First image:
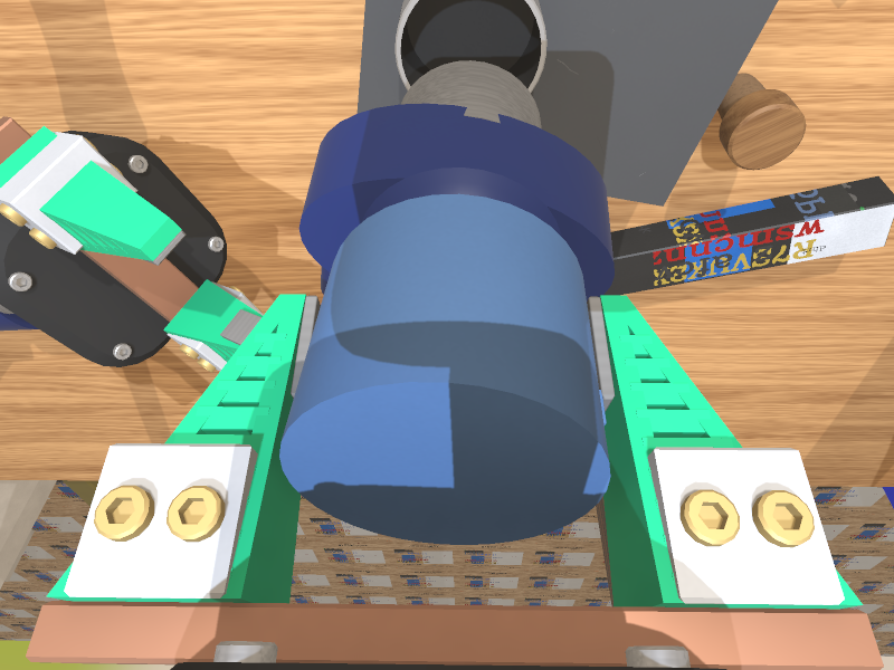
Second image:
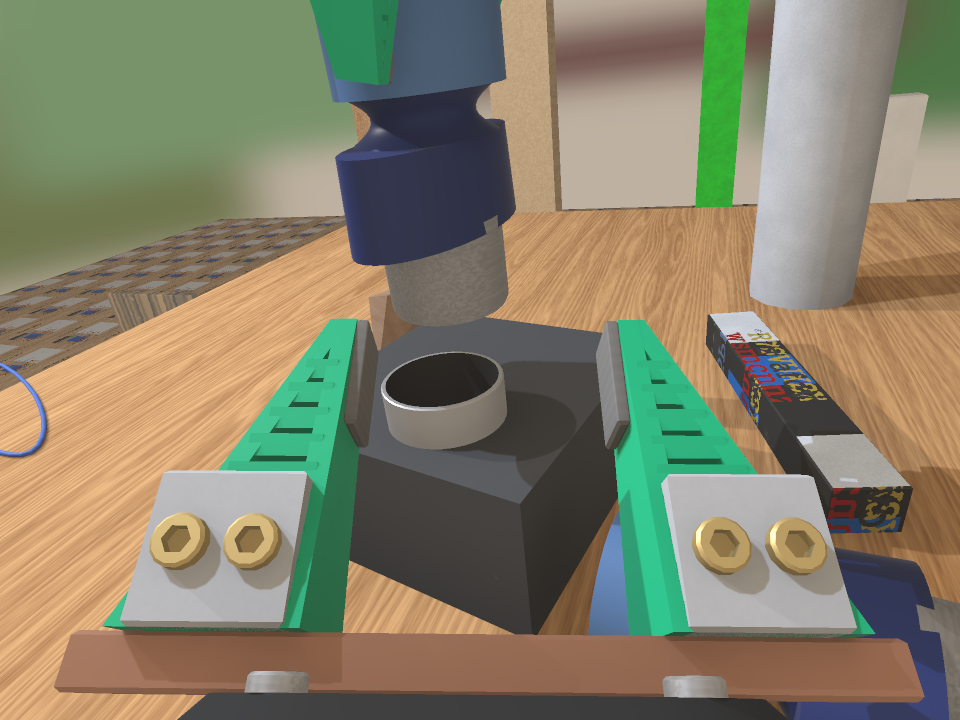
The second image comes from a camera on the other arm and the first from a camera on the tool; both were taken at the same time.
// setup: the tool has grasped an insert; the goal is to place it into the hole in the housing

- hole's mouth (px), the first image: (470, 54)
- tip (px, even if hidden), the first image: (468, 130)
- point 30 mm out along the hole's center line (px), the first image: (471, 114)
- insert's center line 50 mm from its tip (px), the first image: (457, 284)
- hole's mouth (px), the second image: (442, 377)
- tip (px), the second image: (451, 302)
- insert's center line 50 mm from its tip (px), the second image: (422, 106)
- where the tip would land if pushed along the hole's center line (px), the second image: (461, 380)
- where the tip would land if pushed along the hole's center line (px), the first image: (467, 81)

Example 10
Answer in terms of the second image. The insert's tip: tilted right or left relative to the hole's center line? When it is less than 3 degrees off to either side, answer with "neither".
neither

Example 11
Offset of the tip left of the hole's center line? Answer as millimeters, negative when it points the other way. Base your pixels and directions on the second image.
-6

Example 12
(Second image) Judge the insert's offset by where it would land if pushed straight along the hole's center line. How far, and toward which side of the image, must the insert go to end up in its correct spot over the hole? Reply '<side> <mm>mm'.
left 6mm

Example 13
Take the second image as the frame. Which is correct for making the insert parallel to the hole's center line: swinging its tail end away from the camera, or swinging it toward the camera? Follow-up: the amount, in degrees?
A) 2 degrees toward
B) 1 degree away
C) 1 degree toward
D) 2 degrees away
D

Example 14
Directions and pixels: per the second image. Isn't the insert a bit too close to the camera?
Yes

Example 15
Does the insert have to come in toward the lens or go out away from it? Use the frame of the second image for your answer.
out

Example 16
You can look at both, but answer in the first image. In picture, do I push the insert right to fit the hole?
Yes

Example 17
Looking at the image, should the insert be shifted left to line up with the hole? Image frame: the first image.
No
